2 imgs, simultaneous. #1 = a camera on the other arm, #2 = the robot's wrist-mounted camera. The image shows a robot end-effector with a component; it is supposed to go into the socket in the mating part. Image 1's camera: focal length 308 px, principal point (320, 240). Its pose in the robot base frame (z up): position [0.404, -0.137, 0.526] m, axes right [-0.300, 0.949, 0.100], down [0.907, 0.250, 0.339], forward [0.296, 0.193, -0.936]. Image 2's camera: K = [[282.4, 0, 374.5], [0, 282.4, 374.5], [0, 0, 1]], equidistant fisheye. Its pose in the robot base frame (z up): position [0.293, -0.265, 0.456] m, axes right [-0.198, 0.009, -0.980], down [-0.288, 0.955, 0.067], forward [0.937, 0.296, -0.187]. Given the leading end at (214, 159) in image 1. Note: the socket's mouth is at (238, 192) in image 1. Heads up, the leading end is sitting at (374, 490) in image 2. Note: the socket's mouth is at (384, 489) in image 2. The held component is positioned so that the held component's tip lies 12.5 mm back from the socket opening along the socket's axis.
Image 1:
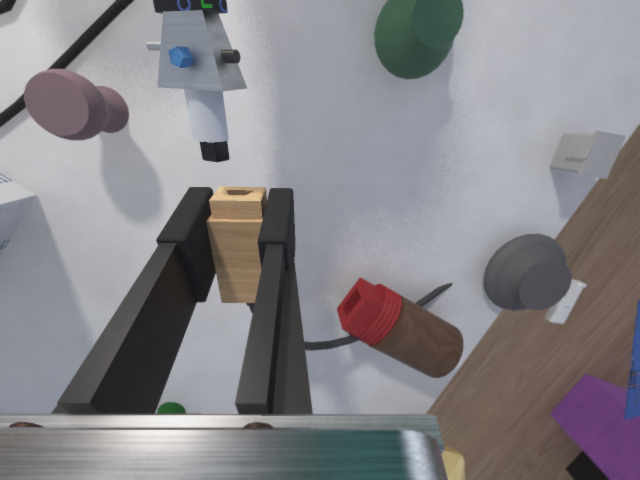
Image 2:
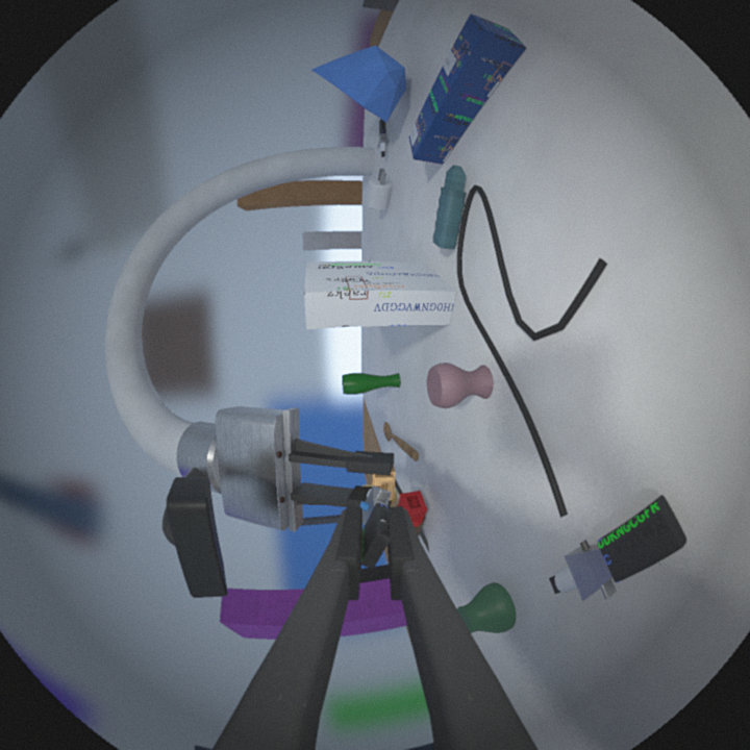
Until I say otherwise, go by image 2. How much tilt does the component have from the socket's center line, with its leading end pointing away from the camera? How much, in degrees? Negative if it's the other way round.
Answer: 0
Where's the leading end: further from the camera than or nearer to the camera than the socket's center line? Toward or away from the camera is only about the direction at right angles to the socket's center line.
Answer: nearer
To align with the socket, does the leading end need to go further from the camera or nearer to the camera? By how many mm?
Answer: 5 mm further
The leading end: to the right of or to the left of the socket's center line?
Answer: left
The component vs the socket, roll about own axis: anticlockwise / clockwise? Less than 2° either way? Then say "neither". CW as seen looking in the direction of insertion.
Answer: clockwise
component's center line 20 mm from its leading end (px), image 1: (202, 82)
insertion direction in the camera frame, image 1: [-0.02, 0.86, 0.50]
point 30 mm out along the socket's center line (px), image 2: (386, 510)
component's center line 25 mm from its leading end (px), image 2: (374, 510)
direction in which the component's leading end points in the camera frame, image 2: [-0.01, 0.00, 1.00]
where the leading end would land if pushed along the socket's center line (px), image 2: (374, 483)
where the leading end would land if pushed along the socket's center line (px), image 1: (220, 199)
